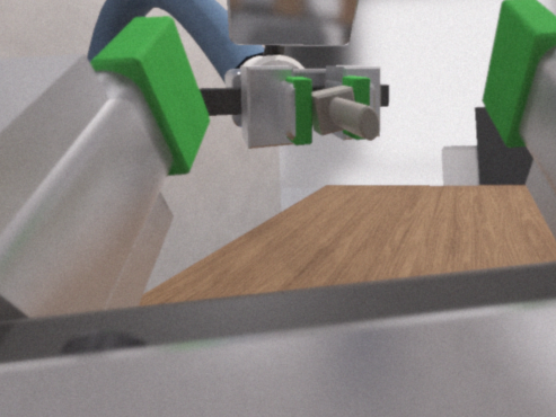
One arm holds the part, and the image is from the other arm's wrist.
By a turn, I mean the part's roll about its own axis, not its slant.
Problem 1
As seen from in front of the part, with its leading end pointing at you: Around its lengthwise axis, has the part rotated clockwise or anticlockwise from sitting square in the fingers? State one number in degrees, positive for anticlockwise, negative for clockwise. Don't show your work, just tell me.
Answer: 11

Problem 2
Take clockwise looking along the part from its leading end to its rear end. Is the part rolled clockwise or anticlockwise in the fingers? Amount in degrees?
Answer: 11° anticlockwise

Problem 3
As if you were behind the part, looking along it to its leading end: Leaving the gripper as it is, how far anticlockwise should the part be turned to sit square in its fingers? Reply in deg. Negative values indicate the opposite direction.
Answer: 11
